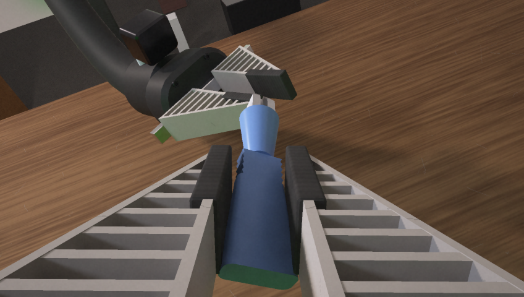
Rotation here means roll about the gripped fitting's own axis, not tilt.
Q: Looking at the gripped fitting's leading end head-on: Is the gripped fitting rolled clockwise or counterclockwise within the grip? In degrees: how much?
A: Counterclockwise, 21°
